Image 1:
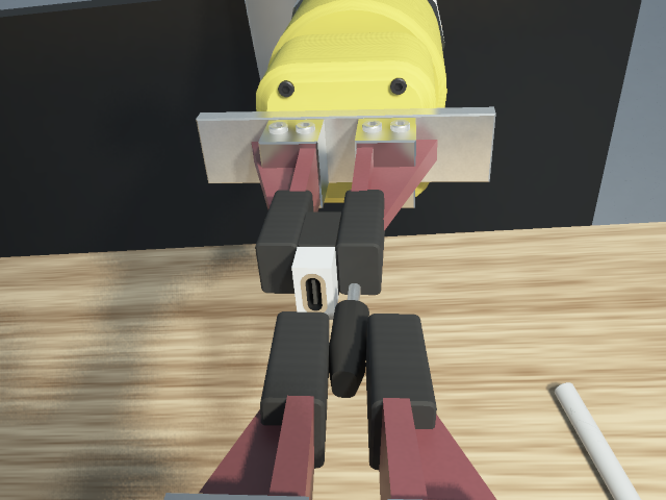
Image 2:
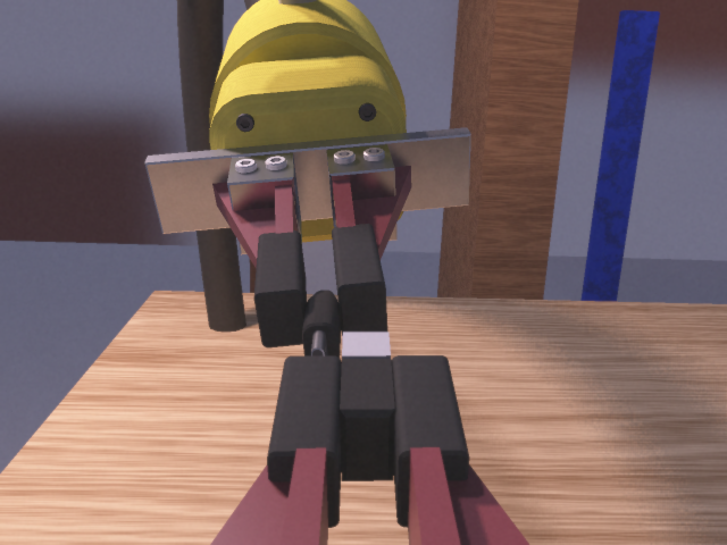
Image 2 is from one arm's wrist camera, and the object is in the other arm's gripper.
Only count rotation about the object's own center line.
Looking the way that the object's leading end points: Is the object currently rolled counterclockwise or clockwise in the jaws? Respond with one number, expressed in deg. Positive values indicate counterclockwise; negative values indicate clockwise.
0
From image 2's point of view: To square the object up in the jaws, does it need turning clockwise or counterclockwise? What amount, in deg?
0 degrees
